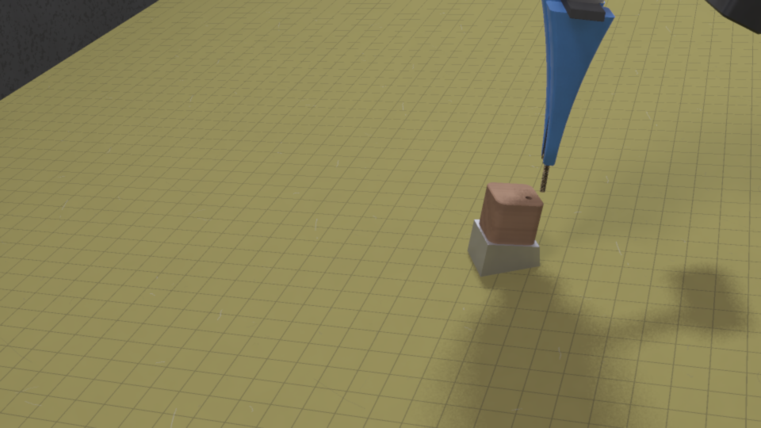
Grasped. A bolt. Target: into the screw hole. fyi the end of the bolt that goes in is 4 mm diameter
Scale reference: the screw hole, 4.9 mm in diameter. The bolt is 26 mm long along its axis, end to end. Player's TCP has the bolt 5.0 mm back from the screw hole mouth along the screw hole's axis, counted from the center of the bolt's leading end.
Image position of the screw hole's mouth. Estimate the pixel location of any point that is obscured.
[528, 197]
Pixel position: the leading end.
[542, 191]
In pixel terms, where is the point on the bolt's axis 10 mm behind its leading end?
[544, 177]
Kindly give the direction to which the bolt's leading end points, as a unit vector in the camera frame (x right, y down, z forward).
[-0.10, 0.90, 0.42]
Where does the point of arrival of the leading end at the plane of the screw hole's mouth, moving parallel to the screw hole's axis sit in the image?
[540, 198]
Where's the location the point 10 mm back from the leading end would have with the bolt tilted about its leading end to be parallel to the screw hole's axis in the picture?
[545, 178]
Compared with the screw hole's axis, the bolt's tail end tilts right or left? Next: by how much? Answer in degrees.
Left, 3°
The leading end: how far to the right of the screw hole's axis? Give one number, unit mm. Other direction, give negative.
7.7
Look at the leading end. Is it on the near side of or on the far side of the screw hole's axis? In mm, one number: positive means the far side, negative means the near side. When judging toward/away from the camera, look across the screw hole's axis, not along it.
3.8
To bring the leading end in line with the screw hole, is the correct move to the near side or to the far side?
Near side
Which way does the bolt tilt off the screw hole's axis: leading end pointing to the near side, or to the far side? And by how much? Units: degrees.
Near side, 1°
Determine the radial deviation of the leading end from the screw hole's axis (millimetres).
8.6 mm
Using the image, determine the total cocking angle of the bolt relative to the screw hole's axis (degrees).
3°
